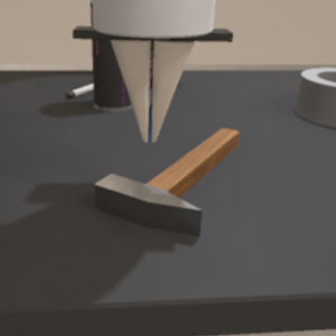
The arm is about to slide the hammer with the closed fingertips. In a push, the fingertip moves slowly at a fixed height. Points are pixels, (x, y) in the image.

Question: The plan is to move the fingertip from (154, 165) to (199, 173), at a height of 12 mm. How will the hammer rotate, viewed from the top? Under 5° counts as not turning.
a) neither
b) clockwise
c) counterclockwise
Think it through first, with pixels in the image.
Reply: In the image, it goes mostly right.
The center of mass is at (147, 197).
The push's line passes above the center of mass.
Pushing right, above the center of mass, turns it clockwise.
Answer: b
